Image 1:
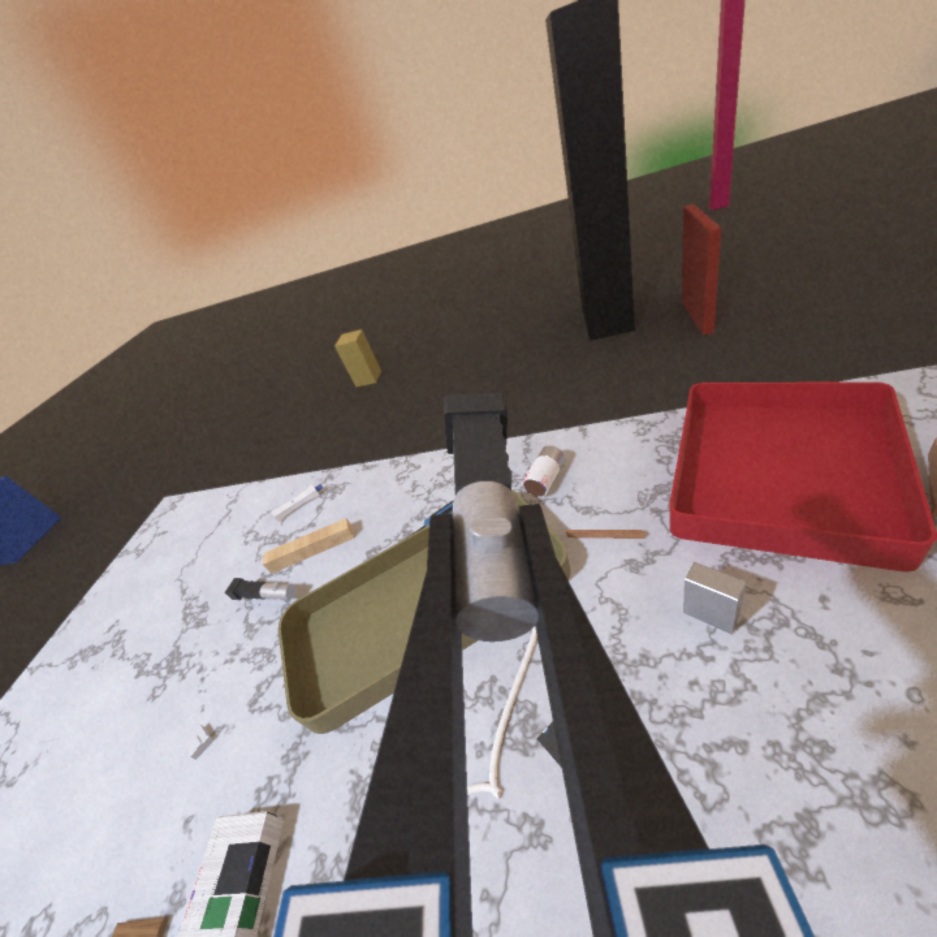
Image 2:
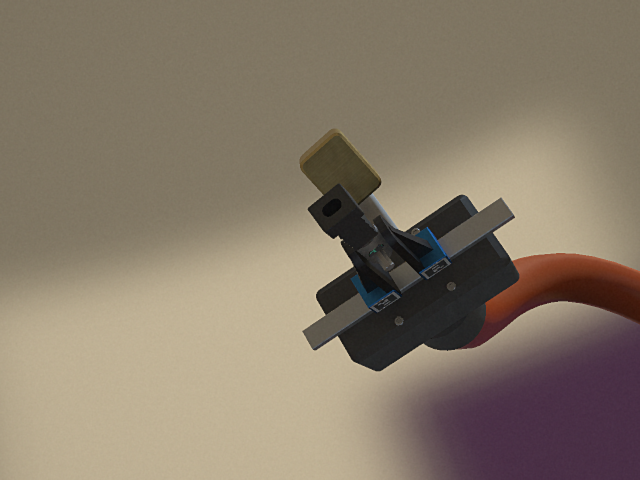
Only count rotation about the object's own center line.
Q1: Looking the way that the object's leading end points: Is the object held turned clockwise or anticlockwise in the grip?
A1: Clockwise

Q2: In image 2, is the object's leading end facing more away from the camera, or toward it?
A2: Toward
